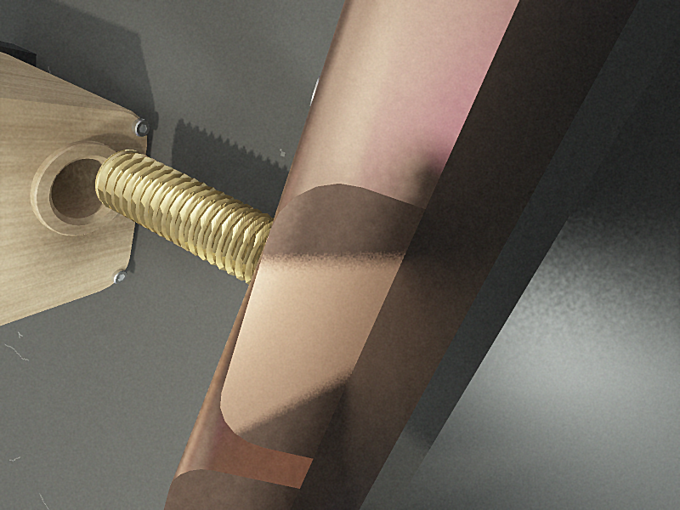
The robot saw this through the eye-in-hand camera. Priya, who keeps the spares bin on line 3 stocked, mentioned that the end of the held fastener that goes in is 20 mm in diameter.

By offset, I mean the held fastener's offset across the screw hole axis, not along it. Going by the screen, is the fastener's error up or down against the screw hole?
The error is up on the screen.
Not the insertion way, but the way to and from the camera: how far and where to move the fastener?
4.2 mm farther from the camera
